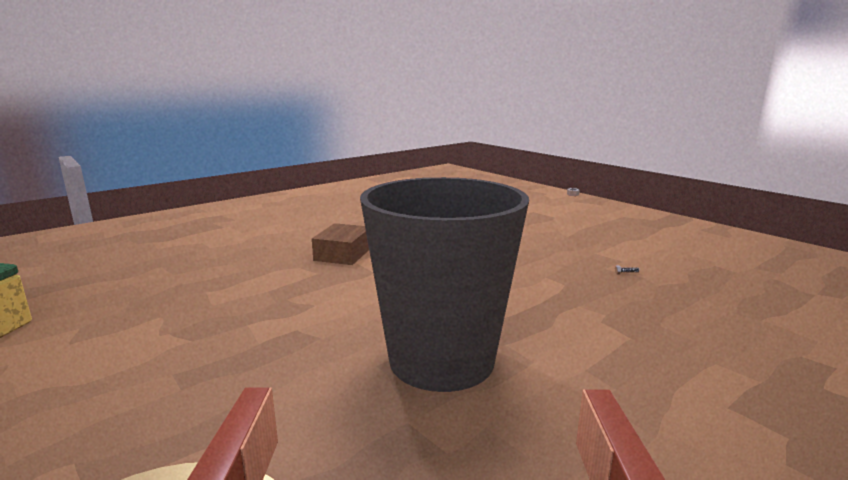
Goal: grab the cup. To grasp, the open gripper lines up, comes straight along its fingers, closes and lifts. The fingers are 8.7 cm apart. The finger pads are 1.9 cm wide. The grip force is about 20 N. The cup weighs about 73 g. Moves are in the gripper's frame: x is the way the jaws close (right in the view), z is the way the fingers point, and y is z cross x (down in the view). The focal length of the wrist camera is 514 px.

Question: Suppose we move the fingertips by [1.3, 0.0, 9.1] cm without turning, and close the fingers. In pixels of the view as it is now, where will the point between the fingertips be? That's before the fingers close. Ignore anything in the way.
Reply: [456, 284]

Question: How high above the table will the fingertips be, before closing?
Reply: 6.3 cm

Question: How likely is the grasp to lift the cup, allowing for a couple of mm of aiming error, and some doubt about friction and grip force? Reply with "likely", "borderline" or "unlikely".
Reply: unlikely

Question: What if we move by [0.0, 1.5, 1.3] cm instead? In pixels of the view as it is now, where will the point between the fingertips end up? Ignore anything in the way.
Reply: [426, 429]

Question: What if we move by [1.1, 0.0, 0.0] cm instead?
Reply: [464, 416]

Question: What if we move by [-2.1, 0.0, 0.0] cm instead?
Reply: [354, 415]
